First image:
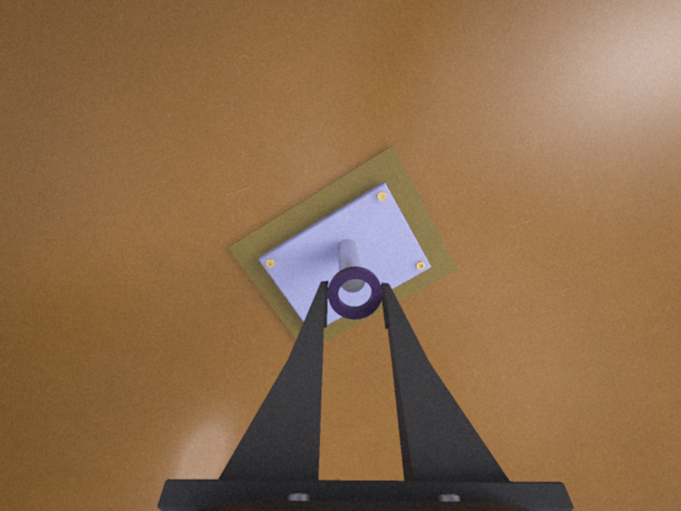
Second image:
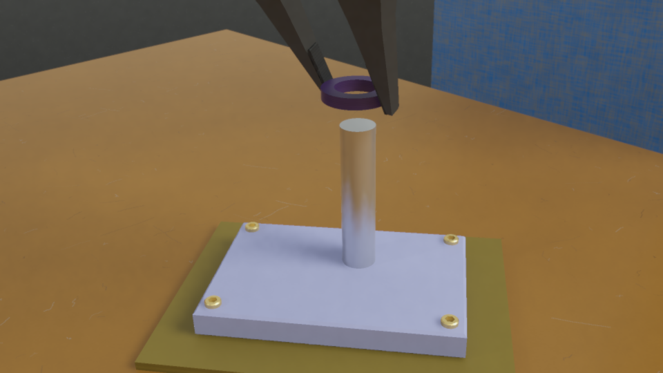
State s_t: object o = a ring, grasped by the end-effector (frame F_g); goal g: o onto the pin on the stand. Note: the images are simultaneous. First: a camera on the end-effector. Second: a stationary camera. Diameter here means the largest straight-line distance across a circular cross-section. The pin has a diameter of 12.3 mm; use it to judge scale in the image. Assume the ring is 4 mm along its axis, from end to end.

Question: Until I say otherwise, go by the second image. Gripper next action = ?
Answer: Move the ring 1 mm away from the camera. Then guide it straight on.
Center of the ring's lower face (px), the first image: (354, 291)
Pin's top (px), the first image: (352, 280)
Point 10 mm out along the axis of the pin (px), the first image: (354, 289)
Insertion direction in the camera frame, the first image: [-0.03, -0.30, 0.95]
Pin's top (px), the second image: (357, 124)
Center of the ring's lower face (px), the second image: (356, 98)
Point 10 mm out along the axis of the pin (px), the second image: (357, 96)
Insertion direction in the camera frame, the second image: [0.03, 0.89, 0.45]
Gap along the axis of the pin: 10 mm
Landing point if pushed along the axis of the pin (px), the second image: (356, 126)
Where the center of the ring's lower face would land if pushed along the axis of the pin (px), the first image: (353, 282)
